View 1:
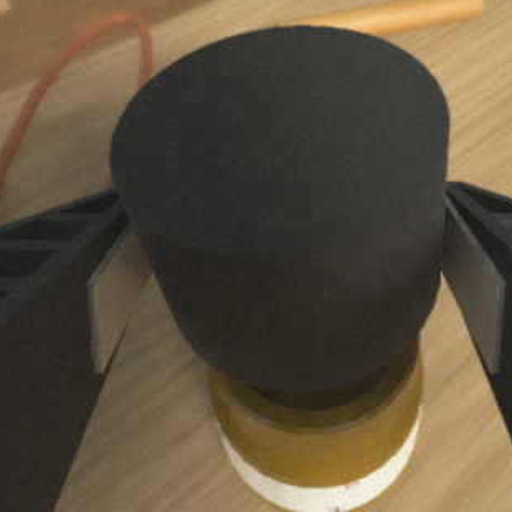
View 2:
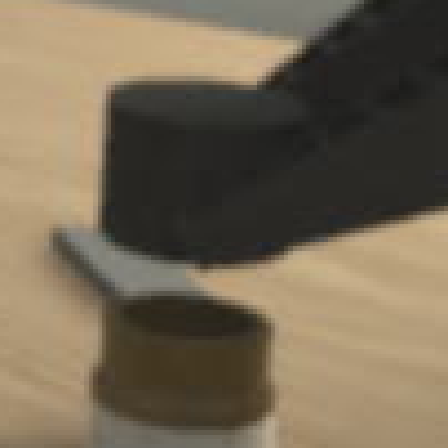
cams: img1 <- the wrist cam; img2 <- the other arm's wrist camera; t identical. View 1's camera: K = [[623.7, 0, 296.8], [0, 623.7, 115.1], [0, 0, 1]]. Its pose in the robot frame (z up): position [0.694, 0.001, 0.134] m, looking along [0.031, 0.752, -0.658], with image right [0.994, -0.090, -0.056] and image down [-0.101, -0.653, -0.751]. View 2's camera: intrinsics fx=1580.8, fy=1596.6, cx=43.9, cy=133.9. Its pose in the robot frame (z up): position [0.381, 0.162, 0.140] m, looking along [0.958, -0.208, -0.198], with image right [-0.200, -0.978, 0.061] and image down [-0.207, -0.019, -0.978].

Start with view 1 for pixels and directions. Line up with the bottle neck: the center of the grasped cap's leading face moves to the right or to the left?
Right
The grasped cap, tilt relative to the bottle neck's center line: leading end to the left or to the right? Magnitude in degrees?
3° right
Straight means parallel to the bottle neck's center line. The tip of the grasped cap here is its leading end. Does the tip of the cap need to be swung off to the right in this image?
No.
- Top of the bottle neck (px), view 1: (312, 322)
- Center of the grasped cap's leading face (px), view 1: (302, 259)
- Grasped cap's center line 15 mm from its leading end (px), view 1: (291, 194)
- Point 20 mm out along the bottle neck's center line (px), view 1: (307, 253)
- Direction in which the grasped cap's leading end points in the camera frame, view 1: [0.11, 0.75, 0.65]
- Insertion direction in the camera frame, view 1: [0.06, 0.75, 0.66]
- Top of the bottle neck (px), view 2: (187, 316)
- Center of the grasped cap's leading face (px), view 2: (195, 234)
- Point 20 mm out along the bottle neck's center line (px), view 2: (195, 227)
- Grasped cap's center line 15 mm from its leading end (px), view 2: (201, 167)
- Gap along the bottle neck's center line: 18.5 mm
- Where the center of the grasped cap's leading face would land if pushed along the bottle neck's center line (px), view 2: (188, 317)
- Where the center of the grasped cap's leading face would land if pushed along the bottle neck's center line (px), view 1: (307, 322)
